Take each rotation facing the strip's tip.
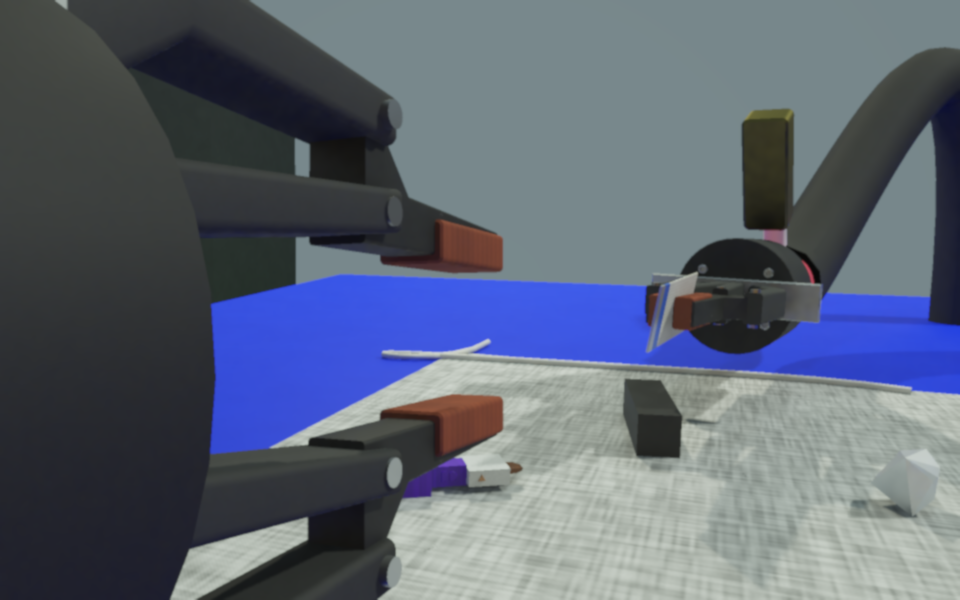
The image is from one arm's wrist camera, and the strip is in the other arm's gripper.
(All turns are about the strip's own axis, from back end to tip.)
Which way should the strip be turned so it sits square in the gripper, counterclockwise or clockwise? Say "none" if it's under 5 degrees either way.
counterclockwise
